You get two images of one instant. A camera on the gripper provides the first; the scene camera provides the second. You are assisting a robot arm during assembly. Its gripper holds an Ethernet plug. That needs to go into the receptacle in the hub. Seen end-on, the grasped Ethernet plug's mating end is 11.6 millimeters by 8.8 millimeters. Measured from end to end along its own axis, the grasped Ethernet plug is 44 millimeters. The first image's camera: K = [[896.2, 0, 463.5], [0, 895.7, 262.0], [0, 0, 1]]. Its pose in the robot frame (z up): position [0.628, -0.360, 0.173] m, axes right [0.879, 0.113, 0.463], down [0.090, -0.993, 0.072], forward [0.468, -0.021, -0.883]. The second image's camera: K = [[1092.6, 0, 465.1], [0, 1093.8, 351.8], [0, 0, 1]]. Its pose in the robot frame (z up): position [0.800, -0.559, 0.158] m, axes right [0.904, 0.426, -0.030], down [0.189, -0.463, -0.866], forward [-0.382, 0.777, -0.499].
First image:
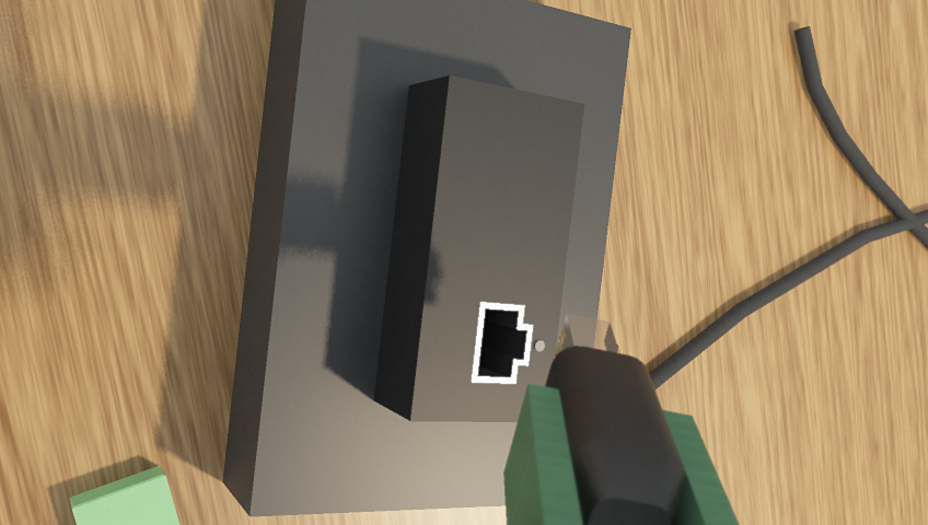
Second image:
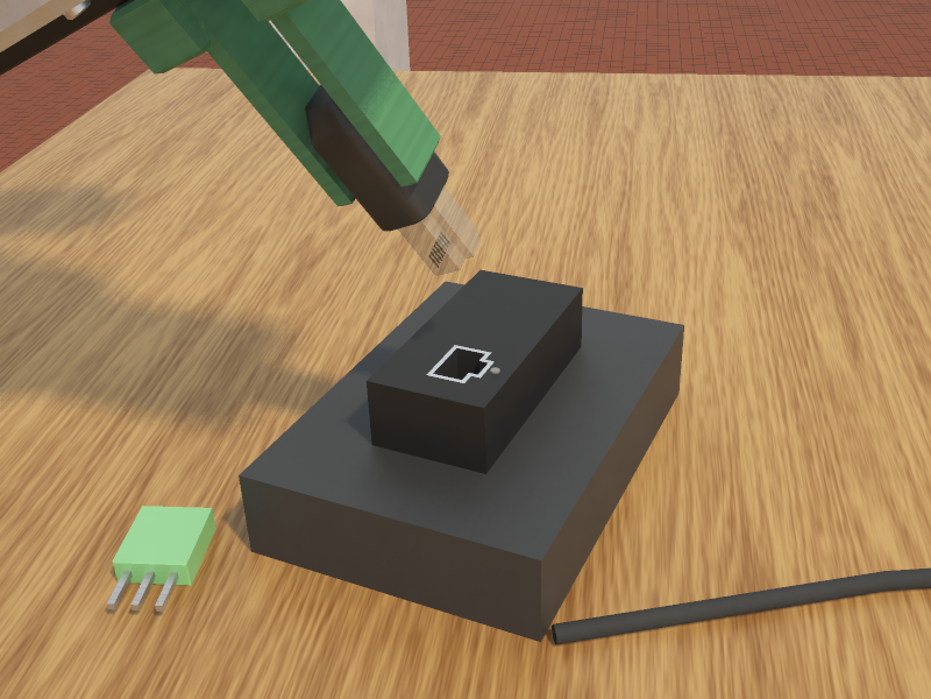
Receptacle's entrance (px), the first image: (498, 343)
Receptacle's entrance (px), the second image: (459, 363)

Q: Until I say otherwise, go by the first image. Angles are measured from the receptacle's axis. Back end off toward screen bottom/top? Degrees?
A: Toward screen bottom, 25°

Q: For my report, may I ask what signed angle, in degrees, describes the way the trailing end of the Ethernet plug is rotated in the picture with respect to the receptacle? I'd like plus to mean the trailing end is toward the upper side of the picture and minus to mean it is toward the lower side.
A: -25°

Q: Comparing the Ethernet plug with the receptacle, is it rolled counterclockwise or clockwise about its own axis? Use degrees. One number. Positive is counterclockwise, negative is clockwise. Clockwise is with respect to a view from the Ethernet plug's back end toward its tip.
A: -1
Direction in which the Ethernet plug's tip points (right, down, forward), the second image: [0.54, 0.65, 0.53]

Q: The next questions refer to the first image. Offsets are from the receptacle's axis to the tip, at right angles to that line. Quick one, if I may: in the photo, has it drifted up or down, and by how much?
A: Up, 2.4 mm
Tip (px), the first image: (577, 350)

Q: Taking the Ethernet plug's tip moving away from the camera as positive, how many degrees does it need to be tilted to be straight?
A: -22°

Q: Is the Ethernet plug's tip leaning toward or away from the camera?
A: It's leaning away from the camera.
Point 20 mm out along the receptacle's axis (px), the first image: (562, 362)
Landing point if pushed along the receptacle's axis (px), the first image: (496, 328)
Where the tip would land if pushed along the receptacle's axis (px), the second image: (461, 357)
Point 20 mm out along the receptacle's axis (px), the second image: (456, 280)
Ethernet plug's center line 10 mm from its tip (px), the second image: (430, 219)
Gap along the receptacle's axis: 24.9 mm
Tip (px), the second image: (457, 253)

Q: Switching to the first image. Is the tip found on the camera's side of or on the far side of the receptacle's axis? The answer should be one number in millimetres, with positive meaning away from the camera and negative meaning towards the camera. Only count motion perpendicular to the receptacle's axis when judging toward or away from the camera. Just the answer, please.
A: -1.3
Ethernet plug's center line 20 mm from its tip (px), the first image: (594, 421)

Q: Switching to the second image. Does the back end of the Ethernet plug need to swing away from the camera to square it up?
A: Yes

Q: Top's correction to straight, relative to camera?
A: 8° away from the camera.

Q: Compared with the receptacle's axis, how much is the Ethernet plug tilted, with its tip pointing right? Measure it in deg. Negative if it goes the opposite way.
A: 32
